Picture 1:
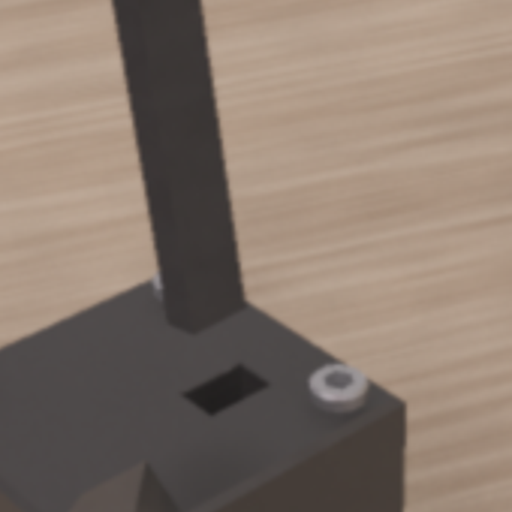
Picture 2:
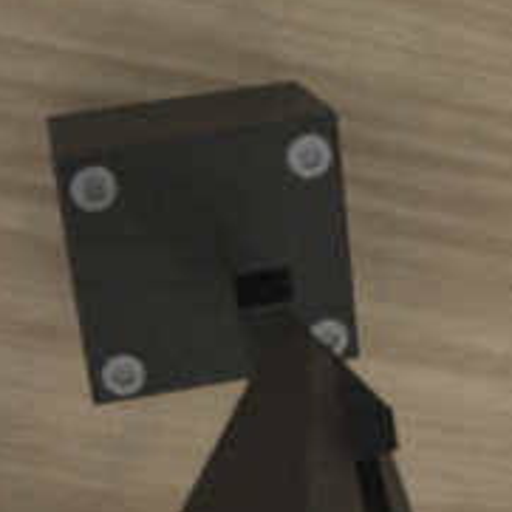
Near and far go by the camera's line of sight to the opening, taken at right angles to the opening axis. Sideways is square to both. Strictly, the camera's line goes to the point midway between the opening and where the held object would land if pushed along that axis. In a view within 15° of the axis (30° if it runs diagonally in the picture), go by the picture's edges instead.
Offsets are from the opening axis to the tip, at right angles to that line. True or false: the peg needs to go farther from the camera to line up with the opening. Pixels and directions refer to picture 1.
True

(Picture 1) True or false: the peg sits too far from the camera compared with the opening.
False

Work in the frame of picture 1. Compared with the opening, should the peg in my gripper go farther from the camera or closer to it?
It should go farther from the camera.

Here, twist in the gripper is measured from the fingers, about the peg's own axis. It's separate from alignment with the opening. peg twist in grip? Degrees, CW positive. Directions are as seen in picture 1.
+24°

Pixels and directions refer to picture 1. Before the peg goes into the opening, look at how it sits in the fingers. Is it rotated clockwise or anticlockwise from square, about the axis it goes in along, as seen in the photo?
It's rotated clockwise from square.

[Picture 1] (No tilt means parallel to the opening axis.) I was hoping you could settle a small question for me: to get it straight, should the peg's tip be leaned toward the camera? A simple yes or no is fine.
No

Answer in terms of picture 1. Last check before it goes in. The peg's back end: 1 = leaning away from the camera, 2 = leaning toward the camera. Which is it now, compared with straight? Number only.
1

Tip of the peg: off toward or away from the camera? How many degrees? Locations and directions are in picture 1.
Toward, 7°

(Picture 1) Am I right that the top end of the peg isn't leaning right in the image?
Yes

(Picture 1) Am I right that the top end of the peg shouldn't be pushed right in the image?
No

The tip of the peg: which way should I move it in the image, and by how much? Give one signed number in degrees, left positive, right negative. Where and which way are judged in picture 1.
5°

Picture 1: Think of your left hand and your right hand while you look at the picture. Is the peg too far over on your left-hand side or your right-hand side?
It's too far over on the left-hand side.

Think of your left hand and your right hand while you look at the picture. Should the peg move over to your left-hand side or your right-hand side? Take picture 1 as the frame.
It should move over to the right-hand side.

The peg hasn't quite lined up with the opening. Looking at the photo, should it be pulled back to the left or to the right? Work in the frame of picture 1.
It should be pulled back to the right.
